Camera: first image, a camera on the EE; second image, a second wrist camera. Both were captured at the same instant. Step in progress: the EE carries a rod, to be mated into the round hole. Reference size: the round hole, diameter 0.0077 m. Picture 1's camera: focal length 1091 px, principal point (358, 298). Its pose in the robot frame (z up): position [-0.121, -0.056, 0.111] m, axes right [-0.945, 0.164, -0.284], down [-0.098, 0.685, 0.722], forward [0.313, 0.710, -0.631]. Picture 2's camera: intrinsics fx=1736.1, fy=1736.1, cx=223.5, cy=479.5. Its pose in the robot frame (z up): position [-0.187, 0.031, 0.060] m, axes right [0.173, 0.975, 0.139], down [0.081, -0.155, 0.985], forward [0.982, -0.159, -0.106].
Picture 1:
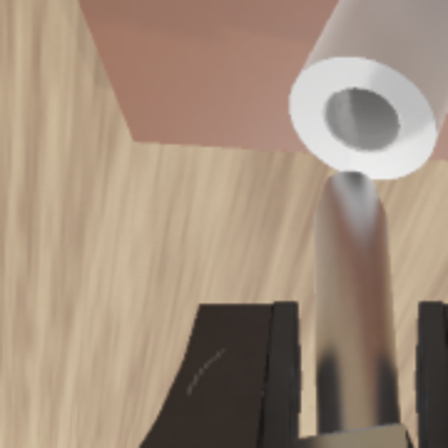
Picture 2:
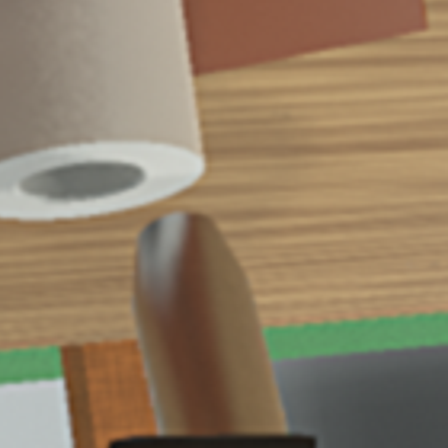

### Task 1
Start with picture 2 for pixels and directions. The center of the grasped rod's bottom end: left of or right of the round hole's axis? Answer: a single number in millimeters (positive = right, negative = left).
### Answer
5
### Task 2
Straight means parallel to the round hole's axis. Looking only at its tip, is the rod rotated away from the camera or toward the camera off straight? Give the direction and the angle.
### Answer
Away from the camera, 19°
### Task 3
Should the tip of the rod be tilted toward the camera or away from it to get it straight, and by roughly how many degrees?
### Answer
Toward the camera, 19°
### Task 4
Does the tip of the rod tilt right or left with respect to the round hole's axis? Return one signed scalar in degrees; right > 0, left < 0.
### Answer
-4
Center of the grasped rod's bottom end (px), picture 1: (349, 187)
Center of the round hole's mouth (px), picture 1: (361, 121)
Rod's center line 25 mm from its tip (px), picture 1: (357, 401)
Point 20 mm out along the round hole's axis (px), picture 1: (297, 262)
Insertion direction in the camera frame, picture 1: [0.28, -0.72, 0.63]
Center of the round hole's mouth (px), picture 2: (81, 182)
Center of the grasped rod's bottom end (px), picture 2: (176, 236)
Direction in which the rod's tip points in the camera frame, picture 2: [-0.21, -0.89, 0.41]
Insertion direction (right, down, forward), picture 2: [-0.14, -0.98, 0.11]
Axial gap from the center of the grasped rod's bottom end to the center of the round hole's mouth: 4 mm
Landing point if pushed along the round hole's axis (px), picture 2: (167, 171)
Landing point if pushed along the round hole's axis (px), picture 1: (360, 161)
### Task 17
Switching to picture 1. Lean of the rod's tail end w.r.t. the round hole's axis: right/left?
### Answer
Right
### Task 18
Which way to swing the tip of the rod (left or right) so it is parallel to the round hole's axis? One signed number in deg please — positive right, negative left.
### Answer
19
